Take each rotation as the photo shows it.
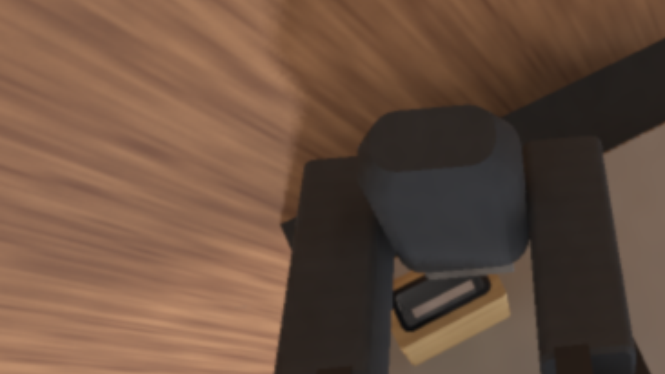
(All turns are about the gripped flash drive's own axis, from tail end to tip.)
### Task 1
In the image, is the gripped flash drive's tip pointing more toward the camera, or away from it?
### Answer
Away
